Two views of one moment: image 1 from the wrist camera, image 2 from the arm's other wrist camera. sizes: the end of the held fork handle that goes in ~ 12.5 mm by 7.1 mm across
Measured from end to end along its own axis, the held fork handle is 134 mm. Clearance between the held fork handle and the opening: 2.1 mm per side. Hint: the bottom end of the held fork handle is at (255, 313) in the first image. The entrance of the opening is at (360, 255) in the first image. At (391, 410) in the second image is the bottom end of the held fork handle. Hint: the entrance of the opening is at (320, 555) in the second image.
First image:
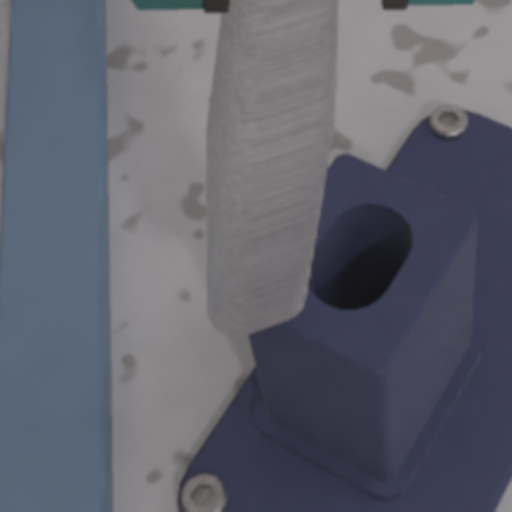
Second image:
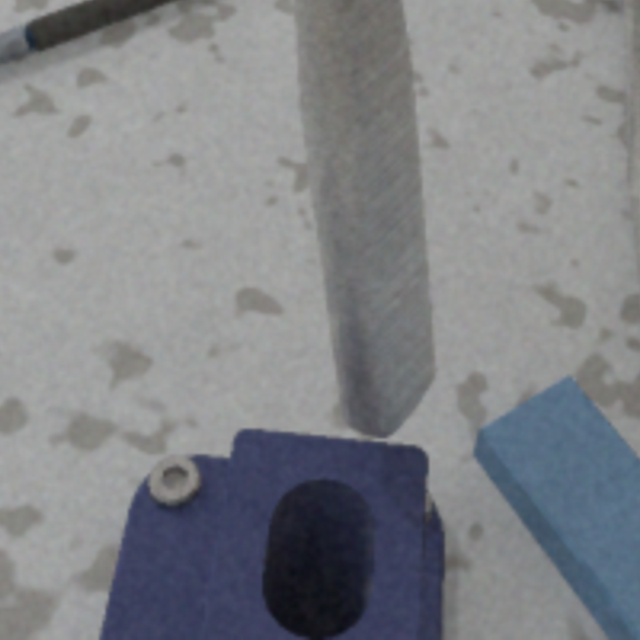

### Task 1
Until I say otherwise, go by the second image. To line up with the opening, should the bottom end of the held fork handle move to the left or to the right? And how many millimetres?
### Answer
4.9 mm left

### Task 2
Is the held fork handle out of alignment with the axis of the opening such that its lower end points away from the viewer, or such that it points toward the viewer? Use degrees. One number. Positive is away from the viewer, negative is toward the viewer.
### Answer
-1

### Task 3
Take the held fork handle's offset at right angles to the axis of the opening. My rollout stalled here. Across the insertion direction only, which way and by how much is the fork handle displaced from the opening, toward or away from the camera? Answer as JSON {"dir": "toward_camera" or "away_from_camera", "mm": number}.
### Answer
{"dir": "away_from_camera", "mm": 15.6}

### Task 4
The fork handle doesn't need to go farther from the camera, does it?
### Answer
No, it doesn't.

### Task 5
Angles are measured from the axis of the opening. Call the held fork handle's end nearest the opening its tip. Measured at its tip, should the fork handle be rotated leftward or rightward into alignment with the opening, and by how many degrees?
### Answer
Leftward, 10°

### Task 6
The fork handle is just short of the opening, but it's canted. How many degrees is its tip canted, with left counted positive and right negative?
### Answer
-10°

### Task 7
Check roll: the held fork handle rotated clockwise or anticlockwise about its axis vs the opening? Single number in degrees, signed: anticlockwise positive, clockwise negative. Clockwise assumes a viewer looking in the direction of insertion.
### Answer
-36
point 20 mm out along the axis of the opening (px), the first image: (352, 169)
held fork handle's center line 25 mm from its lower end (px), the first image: (262, 228)
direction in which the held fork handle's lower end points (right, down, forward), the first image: [-0.07, 0.52, 0.85]
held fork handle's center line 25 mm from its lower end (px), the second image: (375, 258)
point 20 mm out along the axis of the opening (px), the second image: (337, 444)
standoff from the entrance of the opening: 3.3 mm
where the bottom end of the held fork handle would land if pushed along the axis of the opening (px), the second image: (388, 427)
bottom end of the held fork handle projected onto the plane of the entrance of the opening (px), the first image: (258, 326)
